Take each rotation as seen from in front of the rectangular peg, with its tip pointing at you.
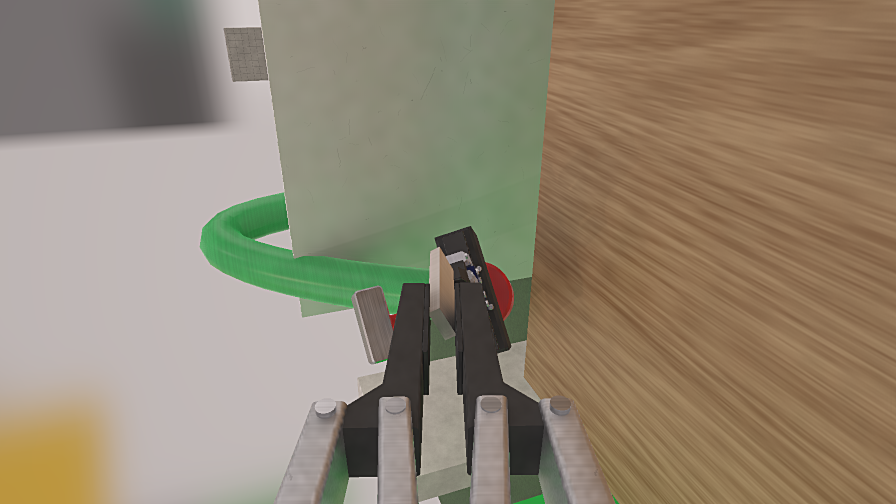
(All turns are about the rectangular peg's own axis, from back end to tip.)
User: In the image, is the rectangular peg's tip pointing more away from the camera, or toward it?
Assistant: Away

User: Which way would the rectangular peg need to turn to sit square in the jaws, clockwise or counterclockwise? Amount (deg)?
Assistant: 28° counterclockwise
